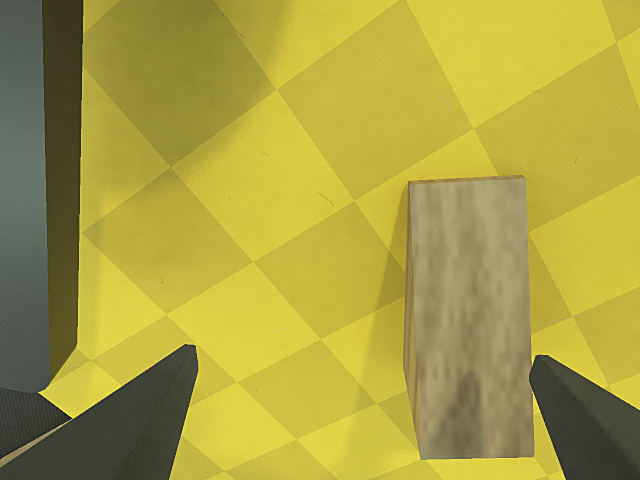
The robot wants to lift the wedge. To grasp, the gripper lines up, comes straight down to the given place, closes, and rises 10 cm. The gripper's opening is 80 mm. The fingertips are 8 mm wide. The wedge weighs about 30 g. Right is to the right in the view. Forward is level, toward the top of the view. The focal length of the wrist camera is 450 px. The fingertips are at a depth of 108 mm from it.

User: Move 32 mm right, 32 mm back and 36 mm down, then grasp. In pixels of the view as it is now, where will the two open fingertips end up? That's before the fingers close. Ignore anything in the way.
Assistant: [328, 353] and [563, 360]

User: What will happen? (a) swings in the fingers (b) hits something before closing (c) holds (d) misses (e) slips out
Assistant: c

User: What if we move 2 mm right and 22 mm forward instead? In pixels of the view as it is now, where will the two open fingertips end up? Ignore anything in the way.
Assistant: [191, 278] and [563, 288]

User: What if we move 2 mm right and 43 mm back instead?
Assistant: [224, 469] and [505, 478]

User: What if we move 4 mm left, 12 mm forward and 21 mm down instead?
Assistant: [195, 267] and [495, 275]

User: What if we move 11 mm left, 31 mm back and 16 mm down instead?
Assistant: [188, 394] and [452, 402]

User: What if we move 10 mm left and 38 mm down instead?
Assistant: [196, 270] and [450, 277]

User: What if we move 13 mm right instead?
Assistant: [252, 357] and [589, 367]
